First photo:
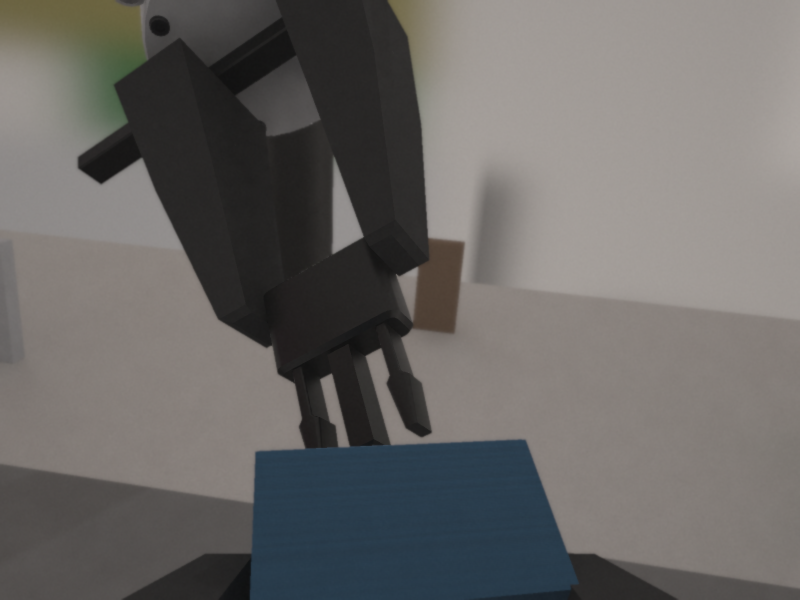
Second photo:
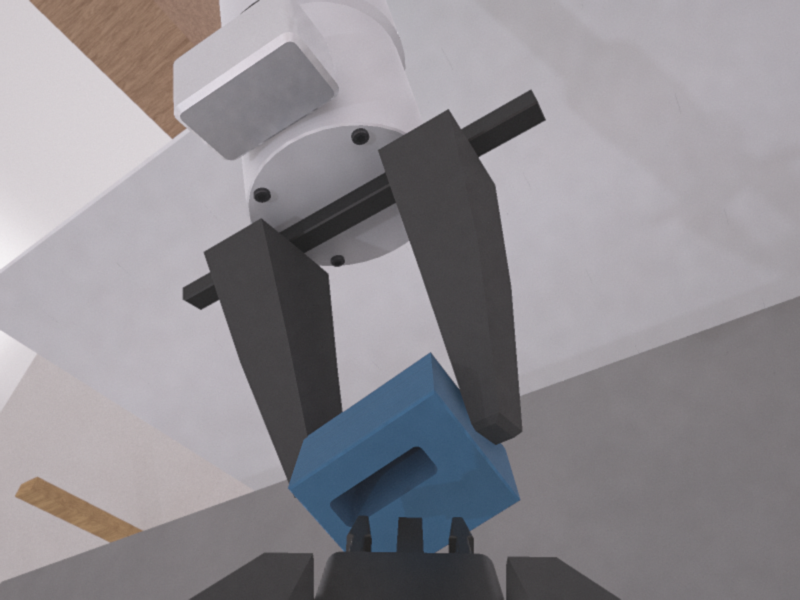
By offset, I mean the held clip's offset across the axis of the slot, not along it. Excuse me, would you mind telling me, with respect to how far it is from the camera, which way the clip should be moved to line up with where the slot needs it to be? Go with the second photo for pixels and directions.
Nearer the camera

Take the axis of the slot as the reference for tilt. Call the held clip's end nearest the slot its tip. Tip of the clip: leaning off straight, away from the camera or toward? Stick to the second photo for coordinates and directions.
Away

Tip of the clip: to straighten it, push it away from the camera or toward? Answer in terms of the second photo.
Toward

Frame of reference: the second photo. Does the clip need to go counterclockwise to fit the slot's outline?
Yes

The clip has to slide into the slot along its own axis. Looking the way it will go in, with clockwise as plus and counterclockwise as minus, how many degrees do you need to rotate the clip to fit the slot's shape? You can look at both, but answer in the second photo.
-37°

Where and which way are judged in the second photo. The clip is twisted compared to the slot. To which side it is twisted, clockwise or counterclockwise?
Clockwise

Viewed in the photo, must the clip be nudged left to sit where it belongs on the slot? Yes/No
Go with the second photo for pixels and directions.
Yes

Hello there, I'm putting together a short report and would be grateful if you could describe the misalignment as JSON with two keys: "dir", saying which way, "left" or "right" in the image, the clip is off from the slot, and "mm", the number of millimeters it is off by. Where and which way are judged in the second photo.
{"dir": "right", "mm": 5.7}
